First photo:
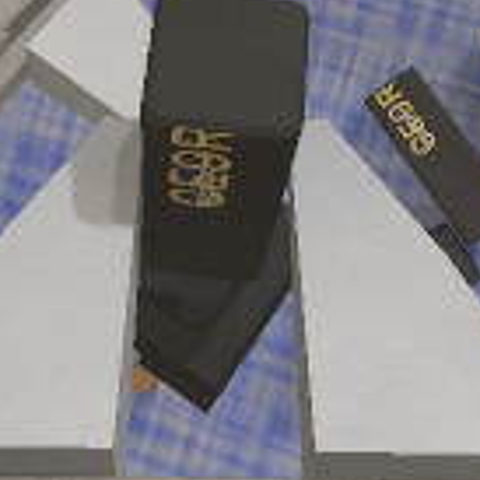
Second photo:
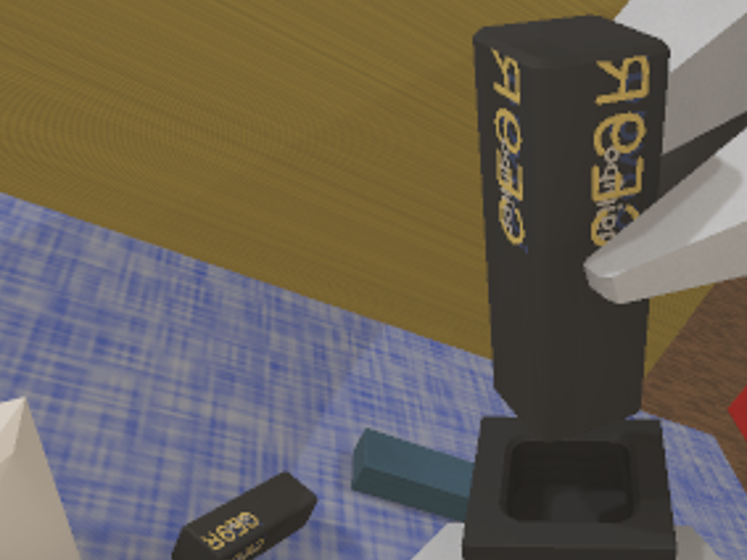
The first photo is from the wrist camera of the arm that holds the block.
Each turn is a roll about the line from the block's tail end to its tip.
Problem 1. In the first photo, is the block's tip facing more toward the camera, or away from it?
Away
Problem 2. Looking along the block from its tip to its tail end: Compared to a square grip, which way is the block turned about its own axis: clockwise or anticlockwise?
Anticlockwise
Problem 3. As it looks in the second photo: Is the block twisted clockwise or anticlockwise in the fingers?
Clockwise
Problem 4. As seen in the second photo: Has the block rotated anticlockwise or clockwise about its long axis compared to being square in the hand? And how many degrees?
5° clockwise
